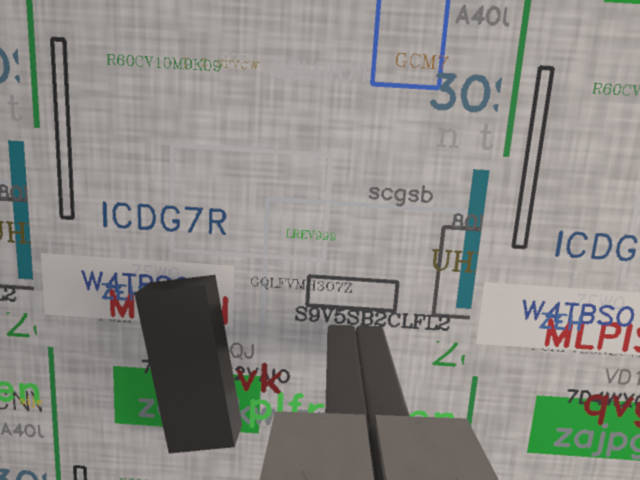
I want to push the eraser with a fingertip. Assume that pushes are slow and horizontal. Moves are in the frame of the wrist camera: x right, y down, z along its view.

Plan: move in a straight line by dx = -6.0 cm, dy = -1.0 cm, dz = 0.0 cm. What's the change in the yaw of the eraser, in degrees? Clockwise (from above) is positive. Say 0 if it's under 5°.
-36

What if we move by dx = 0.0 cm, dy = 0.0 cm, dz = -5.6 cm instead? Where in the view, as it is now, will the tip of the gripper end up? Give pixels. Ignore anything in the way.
[375, 407]

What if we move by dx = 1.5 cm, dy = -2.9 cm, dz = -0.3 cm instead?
[398, 261]
